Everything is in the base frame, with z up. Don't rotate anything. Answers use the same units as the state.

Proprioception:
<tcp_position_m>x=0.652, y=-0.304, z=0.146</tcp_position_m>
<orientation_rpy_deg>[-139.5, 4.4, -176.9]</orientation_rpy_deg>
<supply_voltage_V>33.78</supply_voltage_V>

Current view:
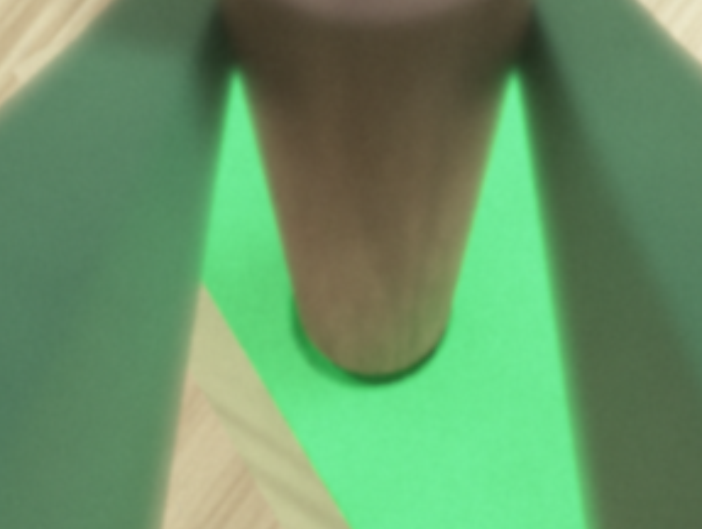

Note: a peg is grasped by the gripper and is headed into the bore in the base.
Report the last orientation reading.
[-139.5, 4.4, -176.9]
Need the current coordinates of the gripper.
x=0.652, y=-0.304, z=0.146
